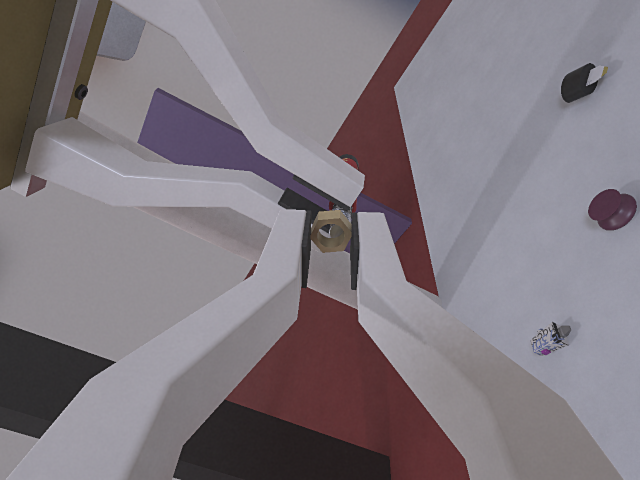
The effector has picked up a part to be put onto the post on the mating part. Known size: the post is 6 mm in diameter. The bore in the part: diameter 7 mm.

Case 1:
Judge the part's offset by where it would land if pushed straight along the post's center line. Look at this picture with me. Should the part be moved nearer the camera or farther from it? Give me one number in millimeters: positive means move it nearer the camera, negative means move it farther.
-2.2 mm
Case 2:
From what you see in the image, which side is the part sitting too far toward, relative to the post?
The left
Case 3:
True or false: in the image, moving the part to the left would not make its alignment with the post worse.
False
